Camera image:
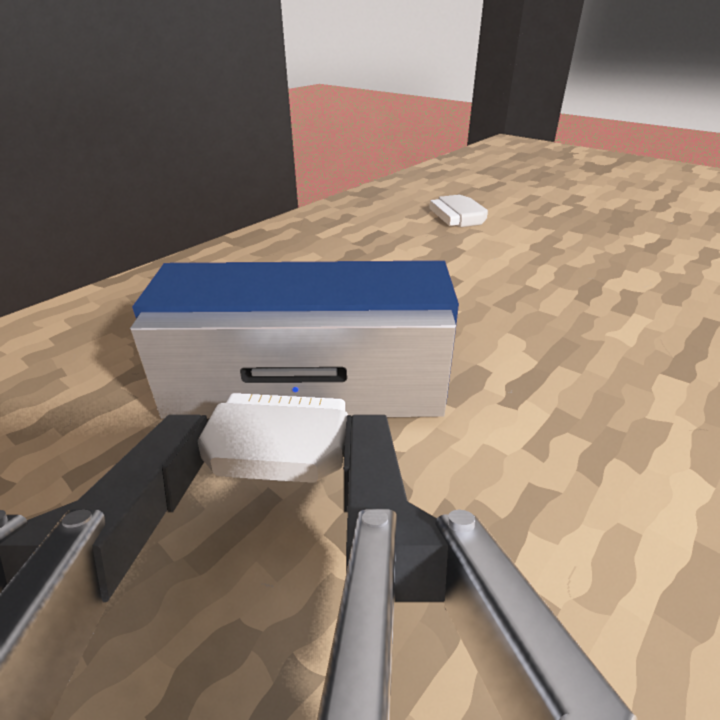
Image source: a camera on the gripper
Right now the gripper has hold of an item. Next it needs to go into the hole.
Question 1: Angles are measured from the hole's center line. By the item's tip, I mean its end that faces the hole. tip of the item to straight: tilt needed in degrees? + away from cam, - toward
-4.0°

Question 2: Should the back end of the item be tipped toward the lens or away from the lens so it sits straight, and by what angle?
Away from the lens, 4.0°

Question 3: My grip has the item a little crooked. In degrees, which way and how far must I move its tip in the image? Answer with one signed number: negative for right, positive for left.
6.0°

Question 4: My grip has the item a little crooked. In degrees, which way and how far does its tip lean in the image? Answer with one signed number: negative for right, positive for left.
-6.0°

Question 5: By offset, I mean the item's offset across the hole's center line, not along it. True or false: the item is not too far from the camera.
True

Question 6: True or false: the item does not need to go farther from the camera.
False

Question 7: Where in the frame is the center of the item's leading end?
(287, 404)

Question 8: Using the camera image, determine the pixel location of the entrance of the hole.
(293, 374)

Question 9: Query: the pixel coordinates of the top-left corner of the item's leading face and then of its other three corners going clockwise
(229, 392), (345, 398), (345, 415), (232, 409)

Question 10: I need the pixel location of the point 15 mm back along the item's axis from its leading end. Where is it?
(276, 436)

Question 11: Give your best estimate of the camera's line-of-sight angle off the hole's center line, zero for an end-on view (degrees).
38.8

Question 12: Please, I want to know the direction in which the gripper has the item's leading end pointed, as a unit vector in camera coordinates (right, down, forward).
[0.09, -0.52, 0.85]

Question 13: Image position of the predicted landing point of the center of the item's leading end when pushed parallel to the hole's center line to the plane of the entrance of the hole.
(293, 371)
